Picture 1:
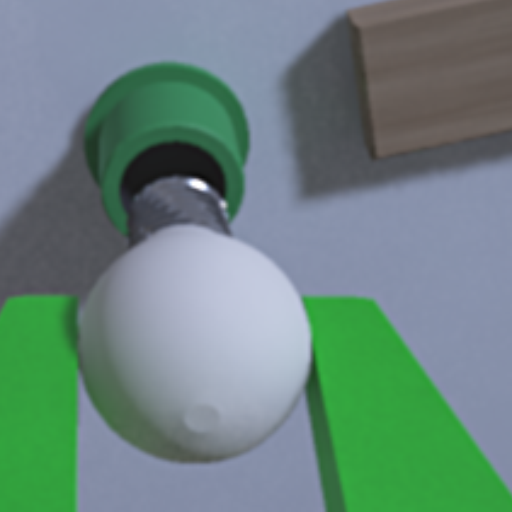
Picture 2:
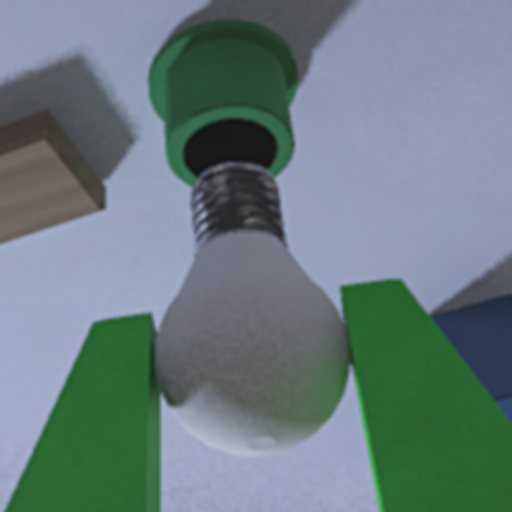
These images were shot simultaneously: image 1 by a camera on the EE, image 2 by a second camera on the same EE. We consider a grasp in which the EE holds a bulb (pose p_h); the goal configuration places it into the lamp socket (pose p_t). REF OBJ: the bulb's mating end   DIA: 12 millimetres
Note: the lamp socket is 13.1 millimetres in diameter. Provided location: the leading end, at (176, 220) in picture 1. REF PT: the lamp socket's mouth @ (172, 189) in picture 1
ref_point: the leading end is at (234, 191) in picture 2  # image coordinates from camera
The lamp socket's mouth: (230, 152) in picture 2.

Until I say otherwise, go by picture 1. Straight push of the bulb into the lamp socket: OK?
Yes. It's lined up and straight, so push it straight in.
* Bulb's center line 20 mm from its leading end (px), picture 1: (188, 314)
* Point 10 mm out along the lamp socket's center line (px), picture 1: (178, 229)
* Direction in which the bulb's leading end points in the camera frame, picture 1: [0.00, -0.51, 0.86]
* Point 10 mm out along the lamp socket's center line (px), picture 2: (236, 208)
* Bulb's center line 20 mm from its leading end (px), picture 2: (247, 315)
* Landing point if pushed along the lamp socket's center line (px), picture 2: (229, 150)
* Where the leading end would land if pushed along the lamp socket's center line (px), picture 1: (173, 192)
